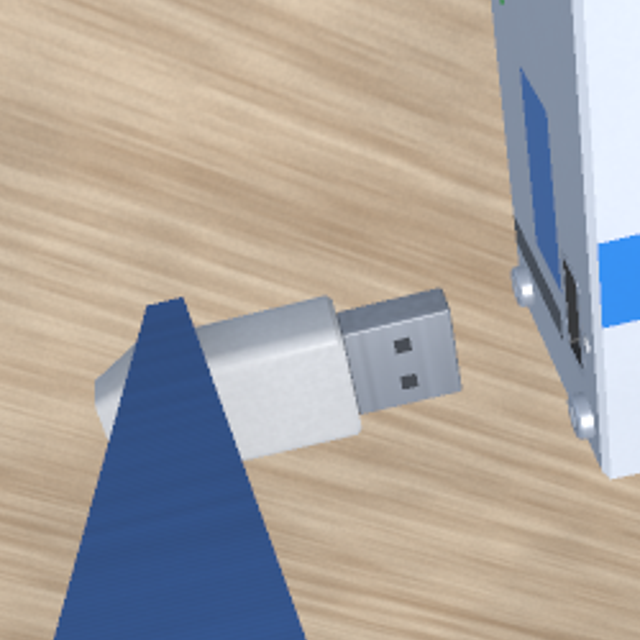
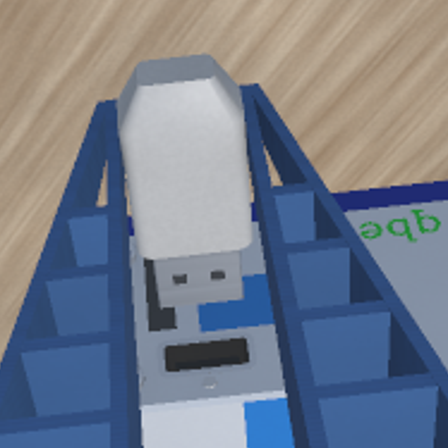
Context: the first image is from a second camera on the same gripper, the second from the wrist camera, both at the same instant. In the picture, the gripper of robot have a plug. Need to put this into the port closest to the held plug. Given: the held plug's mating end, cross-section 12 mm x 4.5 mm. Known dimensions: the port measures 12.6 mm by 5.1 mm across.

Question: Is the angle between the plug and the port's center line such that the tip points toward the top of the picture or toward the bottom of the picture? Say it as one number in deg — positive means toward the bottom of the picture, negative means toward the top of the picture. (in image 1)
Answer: 0
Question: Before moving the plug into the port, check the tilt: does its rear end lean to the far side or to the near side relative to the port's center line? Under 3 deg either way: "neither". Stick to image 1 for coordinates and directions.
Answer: neither
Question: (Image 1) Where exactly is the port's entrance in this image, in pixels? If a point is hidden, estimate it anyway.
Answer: [572, 314]
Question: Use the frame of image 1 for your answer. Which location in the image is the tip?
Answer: [452, 339]
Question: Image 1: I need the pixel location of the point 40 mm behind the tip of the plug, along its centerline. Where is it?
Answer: [108, 421]
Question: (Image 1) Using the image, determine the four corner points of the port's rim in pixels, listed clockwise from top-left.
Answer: [562, 255], [576, 281], [582, 371], [569, 343]
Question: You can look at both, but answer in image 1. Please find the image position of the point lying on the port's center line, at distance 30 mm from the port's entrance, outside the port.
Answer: [307, 376]
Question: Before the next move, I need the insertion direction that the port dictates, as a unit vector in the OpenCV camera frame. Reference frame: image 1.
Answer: [0.97, -0.23, -0.11]
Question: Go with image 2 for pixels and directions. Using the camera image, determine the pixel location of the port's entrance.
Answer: [206, 354]
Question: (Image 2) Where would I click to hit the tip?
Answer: [200, 293]
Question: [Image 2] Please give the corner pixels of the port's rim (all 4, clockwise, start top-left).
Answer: [163, 346], [246, 337], [250, 363], [165, 372]
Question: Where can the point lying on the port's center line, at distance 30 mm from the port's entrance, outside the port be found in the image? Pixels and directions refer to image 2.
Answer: [190, 210]
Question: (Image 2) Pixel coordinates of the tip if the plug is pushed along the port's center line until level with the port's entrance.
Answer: [207, 353]
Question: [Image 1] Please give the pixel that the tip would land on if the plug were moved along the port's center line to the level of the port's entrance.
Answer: [572, 311]
